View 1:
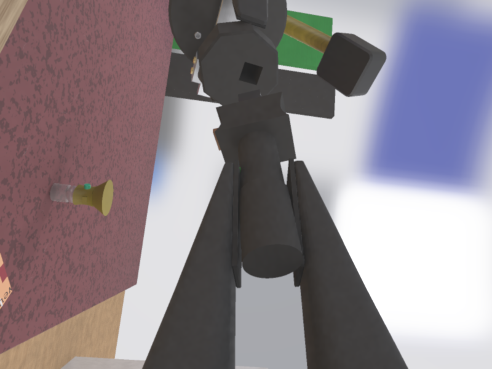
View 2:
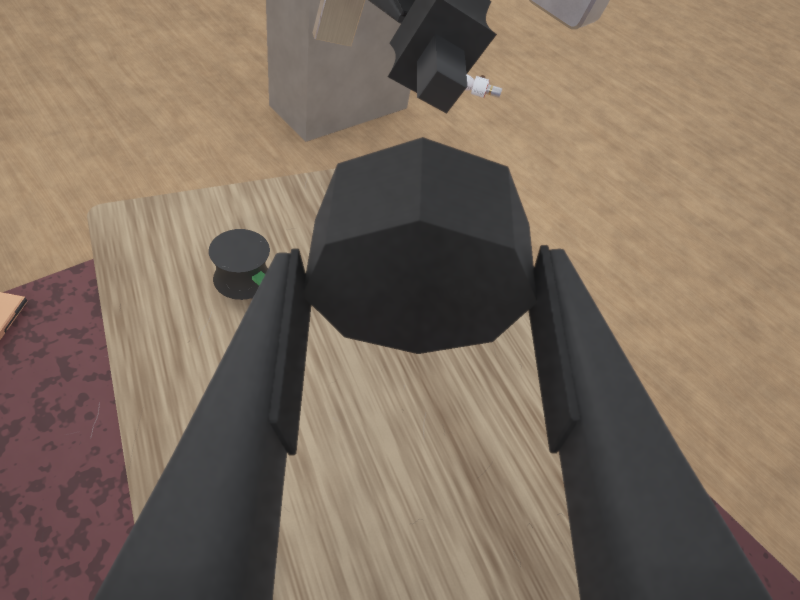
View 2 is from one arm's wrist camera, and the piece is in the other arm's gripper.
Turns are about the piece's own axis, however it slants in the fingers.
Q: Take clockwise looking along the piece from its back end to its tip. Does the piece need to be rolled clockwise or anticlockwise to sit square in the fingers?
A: Clockwise
